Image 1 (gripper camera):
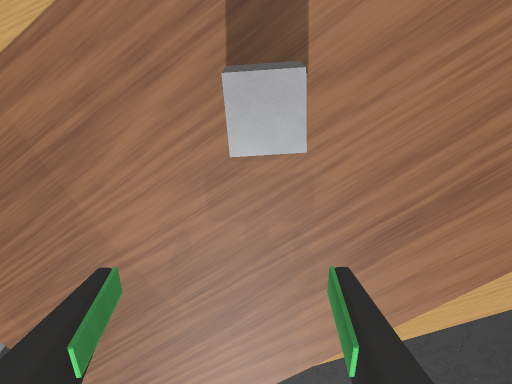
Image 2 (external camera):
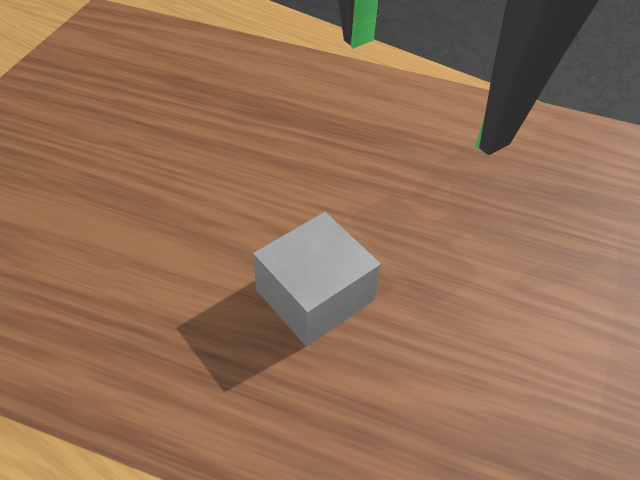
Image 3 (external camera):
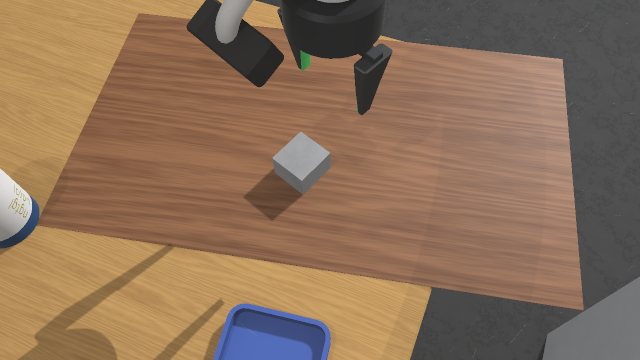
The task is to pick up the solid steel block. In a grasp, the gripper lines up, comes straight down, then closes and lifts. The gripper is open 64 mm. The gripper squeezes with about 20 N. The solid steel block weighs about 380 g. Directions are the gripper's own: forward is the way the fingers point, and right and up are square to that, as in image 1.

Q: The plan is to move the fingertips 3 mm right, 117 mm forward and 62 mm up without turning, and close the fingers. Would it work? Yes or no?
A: No

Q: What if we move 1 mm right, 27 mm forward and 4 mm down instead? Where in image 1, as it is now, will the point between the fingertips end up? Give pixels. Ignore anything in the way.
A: (231, 241)

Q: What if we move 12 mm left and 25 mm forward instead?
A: (197, 236)

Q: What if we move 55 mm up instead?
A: (215, 100)

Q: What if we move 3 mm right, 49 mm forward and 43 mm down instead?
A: (241, 286)

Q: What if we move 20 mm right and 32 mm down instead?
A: (285, 352)

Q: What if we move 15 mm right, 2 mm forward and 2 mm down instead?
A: (272, 280)

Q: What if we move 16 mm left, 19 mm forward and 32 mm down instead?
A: (190, 313)

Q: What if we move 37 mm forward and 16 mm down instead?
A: (232, 252)
